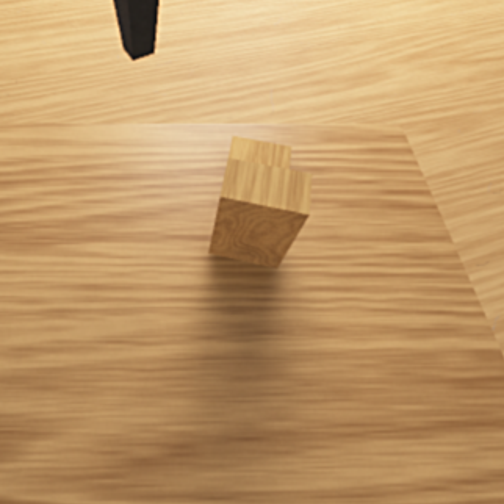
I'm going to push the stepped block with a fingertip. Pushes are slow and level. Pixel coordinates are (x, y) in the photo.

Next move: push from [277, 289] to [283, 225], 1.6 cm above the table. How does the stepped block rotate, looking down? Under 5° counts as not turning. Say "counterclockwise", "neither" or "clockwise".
counterclockwise
